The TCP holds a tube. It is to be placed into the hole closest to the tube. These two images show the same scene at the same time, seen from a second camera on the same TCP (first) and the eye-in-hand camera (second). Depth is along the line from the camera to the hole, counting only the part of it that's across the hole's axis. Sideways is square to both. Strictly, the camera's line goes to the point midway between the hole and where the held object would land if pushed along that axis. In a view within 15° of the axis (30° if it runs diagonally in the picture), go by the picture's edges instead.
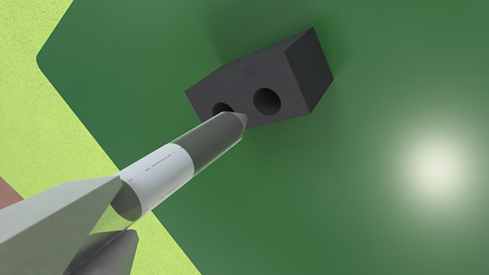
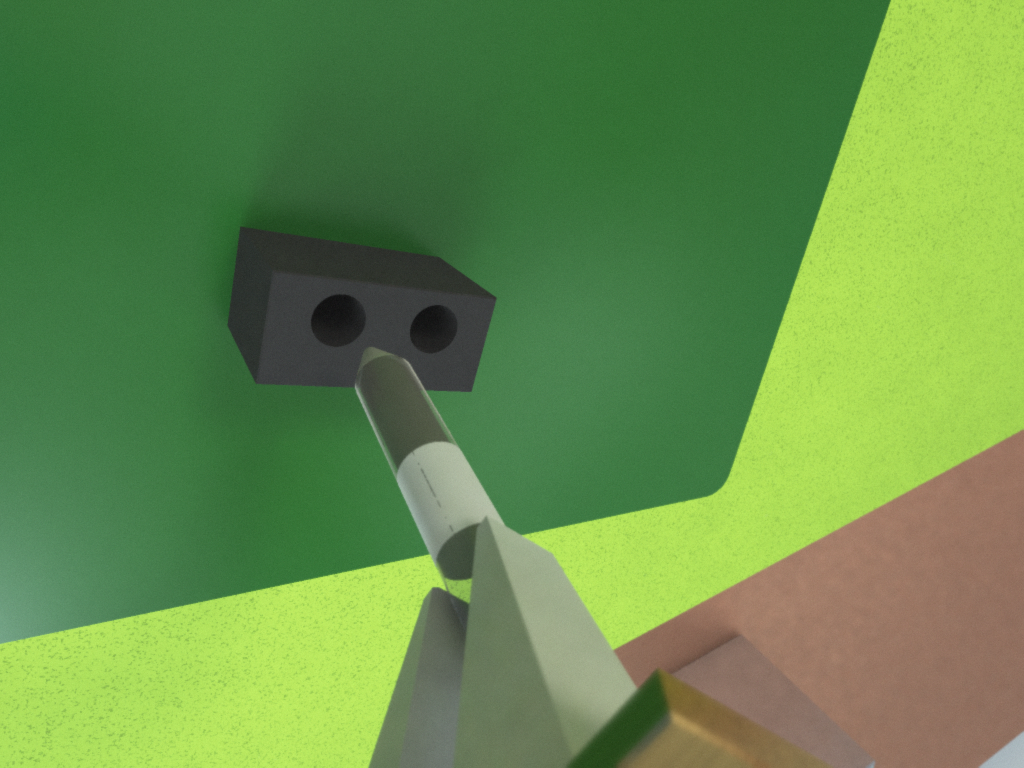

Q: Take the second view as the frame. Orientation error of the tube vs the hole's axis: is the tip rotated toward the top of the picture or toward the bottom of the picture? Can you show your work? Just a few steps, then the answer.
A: Tip at (370, 353)
50 mm back along its center line: (420, 450)
If it were straight, that would be at (433, 427)
The difference has a component of 19.5 px toward the bottom of the picture
At about 3.19 px/mm, that's 19.5 / 3.19 = 6.1 mm
Its tail end leans asin(6.1 / 50) = 7° that way, so its tip points toward the top of the picture
Final answer: up
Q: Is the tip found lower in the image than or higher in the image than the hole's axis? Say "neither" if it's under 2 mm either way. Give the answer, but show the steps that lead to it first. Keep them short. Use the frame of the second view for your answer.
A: Tip at (370, 353), hole at (338, 320)
Gap along the axis ≈ 22.4 mm
Pushed straight in, it lands at (348, 327)
Its miss has a component of 8.2 px toward the bottom of the picture
Scale that way ≈ 2.73 px/mm
Offset = 8.2 / 2.73 = 3.0 mm
Final answer: lower
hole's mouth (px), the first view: (266, 102)
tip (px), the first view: (243, 117)
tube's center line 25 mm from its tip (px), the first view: (219, 133)
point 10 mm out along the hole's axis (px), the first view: (259, 109)
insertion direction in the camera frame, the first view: [0.46, -0.51, 0.73]
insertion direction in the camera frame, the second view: [-0.48, -0.44, 0.76]
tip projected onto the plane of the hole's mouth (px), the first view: (260, 100)
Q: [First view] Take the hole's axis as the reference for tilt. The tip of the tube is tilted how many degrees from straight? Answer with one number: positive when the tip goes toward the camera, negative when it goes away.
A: -5°
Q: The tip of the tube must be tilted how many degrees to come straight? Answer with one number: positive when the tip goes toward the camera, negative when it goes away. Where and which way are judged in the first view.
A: +5°
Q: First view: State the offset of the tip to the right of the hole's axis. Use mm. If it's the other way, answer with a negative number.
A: -3.3
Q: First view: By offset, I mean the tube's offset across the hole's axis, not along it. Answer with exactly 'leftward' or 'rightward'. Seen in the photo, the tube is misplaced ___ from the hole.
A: leftward
